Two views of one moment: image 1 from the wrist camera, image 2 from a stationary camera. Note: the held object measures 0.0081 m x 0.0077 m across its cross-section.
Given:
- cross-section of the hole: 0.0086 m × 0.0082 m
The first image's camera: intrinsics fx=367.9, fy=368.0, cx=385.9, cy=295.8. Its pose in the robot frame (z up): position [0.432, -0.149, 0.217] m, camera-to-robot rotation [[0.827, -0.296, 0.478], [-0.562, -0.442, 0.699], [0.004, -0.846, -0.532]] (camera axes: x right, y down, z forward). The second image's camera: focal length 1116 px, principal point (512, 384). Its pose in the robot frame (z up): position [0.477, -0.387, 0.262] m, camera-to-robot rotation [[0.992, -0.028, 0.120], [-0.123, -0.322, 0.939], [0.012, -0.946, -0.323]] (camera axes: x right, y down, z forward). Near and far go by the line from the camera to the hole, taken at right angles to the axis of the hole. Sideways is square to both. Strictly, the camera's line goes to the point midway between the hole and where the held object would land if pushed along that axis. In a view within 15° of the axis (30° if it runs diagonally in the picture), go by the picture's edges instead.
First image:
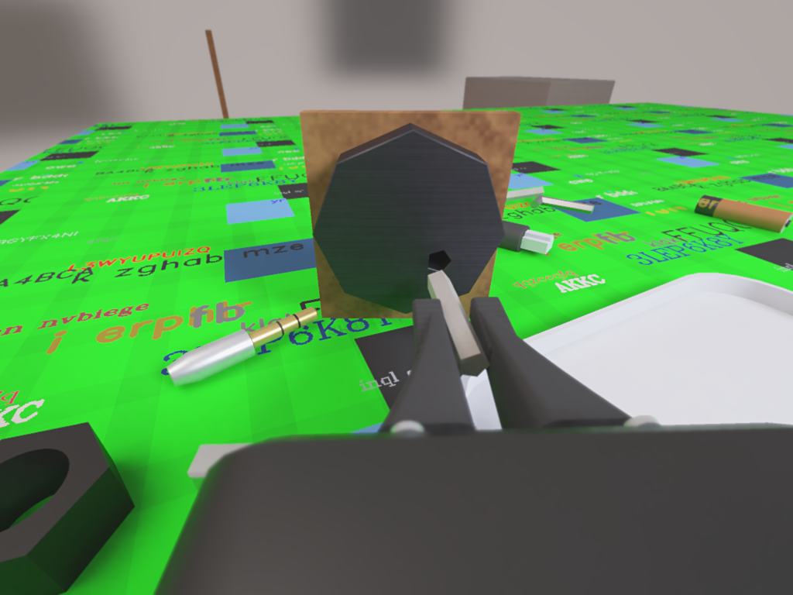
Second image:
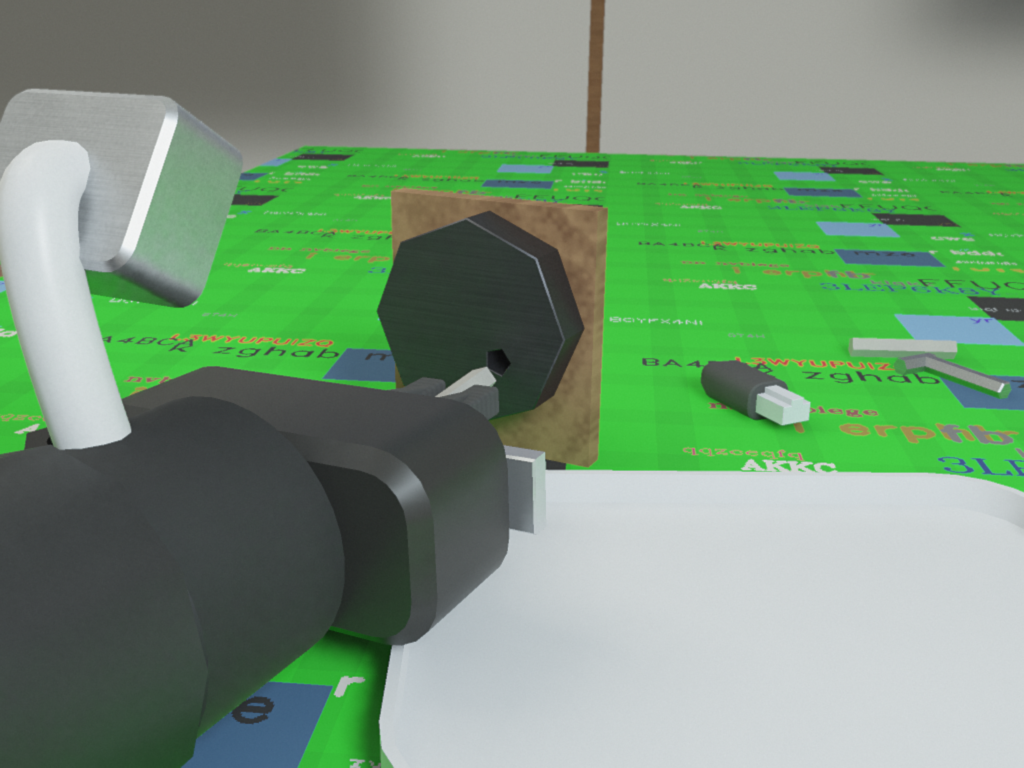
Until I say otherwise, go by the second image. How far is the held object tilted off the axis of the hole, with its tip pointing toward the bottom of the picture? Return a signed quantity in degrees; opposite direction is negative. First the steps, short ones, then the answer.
Tip at (483, 379)
10 mm back along its center line: (469, 389)
If it were straight, that would be at (467, 388)
The difference has a component of 1.7 px toward the bottom of the picture
At about 3.37 px/mm, that's 1.7 / 3.37 = 0.5 mm
Its tail end leans asin(0.5 / 10) = 3° that way, so its tip points toward the top of the picture
So: -3
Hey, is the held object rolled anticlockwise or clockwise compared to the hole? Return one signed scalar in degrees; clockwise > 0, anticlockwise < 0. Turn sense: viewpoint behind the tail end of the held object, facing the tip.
-2
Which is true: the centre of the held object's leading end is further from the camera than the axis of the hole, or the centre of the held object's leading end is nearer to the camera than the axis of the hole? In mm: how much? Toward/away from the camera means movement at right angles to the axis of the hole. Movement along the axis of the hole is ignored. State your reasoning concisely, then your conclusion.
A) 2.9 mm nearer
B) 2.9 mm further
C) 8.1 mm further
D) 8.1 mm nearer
The second image: tip at (483, 379), hole at (497, 361)
The first image: tip at (437, 280), hole at (438, 261)
Let g be the gap along the axis, d the offset away from the second image's camera, and s the offset downward in the second image
s ≈ 2.4 mm
In the second image it looks 6.4 mm out along the axis: 0.54 g + 0.84 d - 0.01 s = 6.4
In the first image it looks -2.1 mm across the axis (right is positive): -0.96 d + 0.29 s = -2.1
Solving: g = 7.4 mm, d = 2.9 mm
So: B
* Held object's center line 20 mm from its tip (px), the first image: (451, 313)
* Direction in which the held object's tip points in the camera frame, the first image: [-0.09, -0.53, 0.84]
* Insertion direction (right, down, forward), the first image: [0.00, -0.53, 0.85]
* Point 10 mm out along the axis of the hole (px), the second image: (482, 370)
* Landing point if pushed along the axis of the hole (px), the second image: (494, 372)
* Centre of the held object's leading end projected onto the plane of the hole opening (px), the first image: (435, 270)
